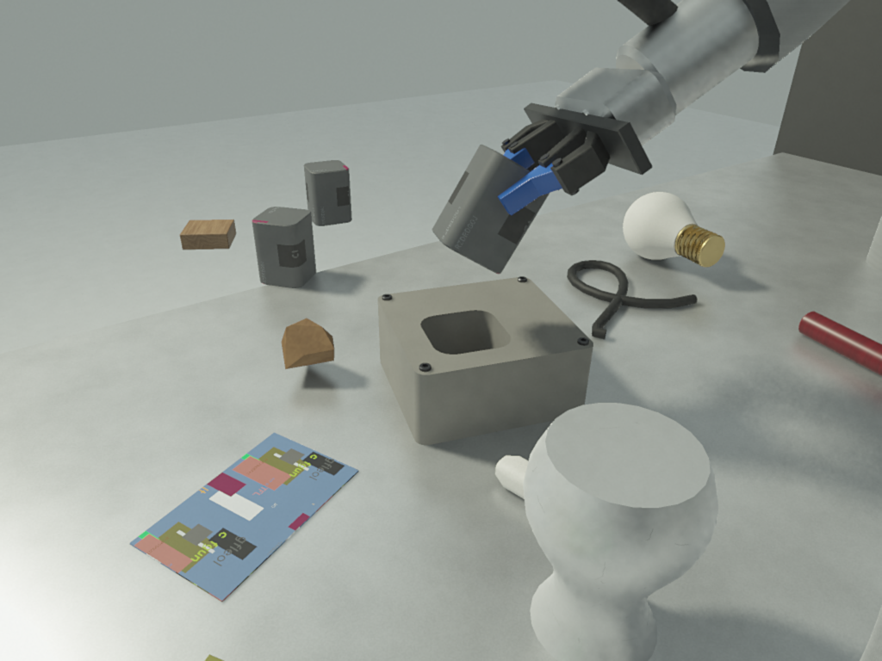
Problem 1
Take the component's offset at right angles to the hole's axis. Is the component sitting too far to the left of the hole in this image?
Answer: Yes

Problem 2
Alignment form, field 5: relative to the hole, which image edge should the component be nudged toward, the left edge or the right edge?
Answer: Right edge

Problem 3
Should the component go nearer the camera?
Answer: Yes

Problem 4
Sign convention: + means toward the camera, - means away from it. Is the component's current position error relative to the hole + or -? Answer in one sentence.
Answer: The error is -.

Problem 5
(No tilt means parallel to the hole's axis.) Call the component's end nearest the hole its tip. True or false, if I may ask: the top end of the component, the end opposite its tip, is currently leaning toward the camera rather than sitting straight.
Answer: False

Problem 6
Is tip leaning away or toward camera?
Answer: toward

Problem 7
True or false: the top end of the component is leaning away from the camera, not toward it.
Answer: True

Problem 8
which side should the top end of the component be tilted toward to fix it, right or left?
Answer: left
